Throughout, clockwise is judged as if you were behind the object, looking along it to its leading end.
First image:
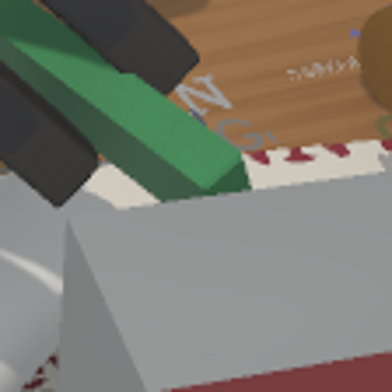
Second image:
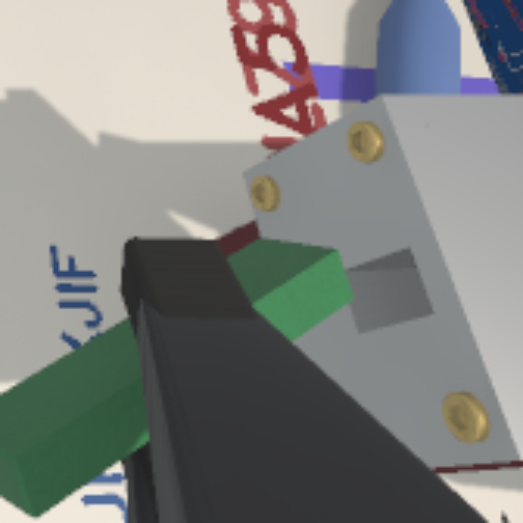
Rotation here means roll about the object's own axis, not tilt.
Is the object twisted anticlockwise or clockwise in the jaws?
anticlockwise
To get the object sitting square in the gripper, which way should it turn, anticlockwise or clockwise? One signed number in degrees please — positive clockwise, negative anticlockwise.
+22
